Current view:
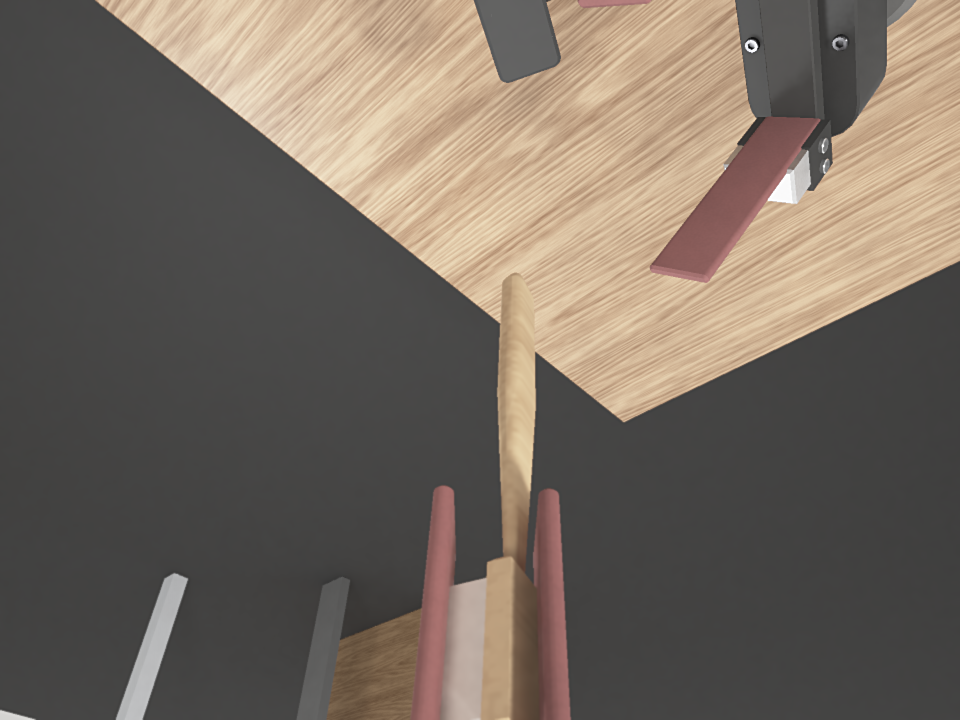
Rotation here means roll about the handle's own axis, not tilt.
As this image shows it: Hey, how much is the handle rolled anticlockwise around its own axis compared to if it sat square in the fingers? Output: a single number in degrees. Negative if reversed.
27

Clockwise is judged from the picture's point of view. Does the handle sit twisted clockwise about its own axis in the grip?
no

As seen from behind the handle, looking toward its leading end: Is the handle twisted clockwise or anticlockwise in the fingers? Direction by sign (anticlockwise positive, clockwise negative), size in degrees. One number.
27
